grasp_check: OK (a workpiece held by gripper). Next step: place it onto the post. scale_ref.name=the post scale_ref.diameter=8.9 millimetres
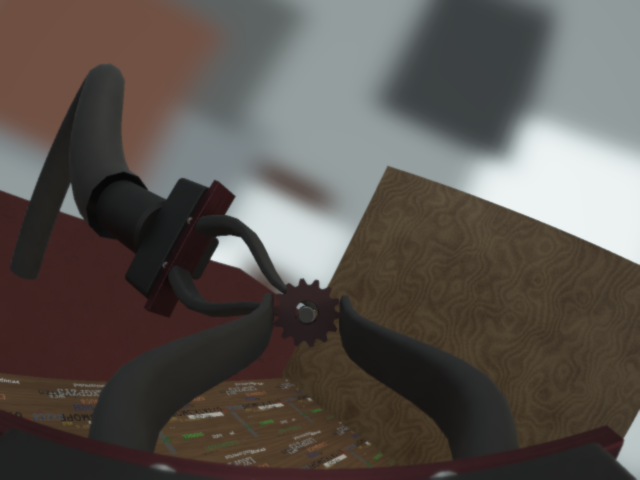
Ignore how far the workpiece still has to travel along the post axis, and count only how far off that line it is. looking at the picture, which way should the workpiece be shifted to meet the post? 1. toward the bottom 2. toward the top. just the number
1
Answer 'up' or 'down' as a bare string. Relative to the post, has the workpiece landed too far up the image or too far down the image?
up
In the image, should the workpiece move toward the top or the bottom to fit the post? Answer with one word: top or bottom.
bottom
